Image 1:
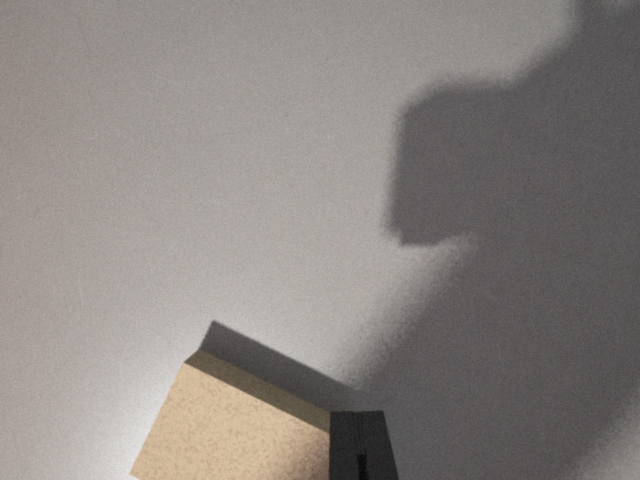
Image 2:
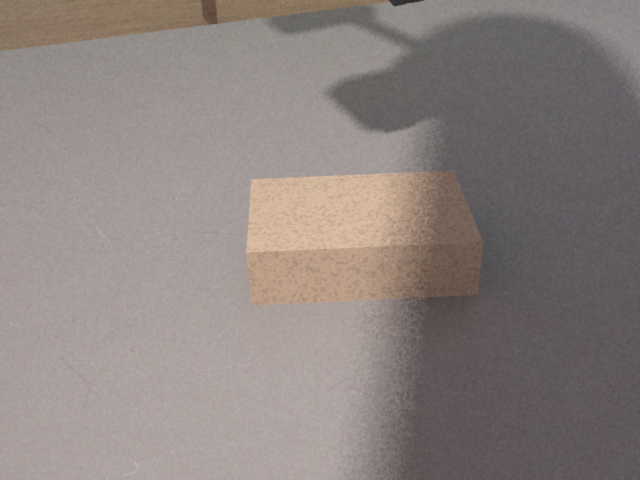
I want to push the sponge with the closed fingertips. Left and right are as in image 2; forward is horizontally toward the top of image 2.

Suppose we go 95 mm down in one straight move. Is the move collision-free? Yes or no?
Yes
